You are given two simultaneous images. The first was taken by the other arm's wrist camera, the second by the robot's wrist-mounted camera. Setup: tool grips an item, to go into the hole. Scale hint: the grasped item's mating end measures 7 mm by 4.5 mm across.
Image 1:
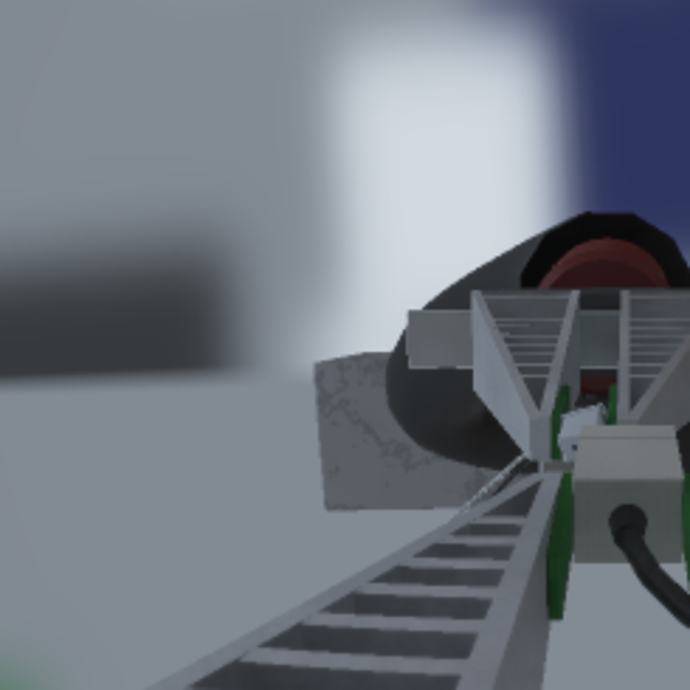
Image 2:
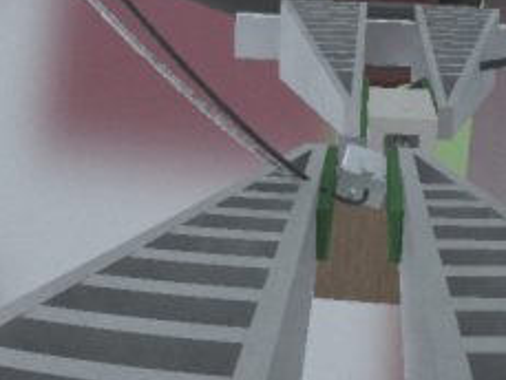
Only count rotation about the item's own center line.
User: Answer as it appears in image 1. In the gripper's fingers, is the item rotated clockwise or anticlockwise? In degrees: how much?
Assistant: anticlockwise, 16°
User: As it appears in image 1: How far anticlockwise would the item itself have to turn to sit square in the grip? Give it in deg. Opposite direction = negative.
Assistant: -16
